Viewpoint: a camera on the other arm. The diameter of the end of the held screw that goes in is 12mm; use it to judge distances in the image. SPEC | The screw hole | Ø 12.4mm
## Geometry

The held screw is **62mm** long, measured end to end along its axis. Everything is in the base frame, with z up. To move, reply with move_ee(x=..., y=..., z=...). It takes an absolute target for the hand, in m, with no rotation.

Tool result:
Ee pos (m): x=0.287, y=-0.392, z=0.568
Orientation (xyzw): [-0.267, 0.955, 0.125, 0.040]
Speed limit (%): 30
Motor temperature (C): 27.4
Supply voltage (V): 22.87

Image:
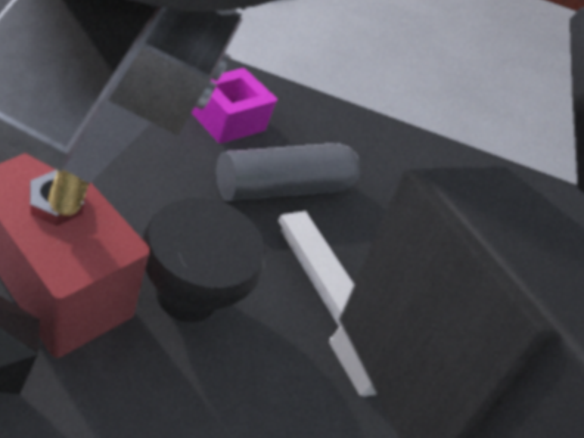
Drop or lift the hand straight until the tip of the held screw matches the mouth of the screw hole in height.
move_ee(x=0.287, y=-0.392, z=0.565)
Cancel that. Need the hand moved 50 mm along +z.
move_ee(x=0.287, y=-0.392, z=0.618)
